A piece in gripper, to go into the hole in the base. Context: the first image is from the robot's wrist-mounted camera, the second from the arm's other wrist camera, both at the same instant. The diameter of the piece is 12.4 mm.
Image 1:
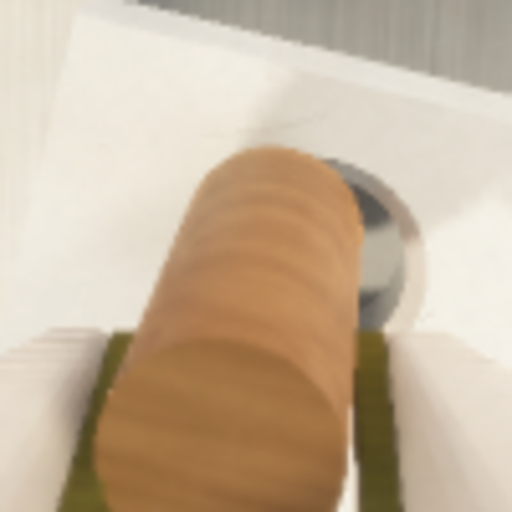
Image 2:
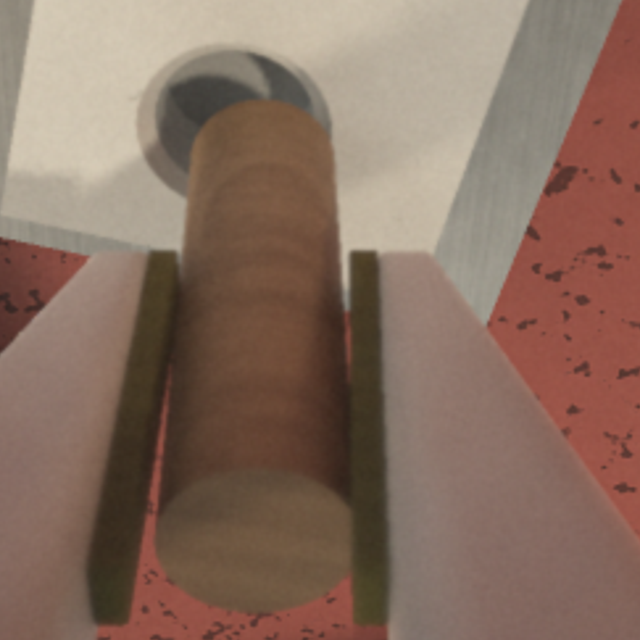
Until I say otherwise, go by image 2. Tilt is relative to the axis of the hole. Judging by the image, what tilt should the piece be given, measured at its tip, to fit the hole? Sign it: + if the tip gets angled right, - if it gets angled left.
2.1°
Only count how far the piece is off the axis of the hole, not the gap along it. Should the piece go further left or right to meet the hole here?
left
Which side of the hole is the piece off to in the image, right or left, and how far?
Right, 3 mm
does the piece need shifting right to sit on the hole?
no
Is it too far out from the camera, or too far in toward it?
Too far out from the camera, 3 mm.
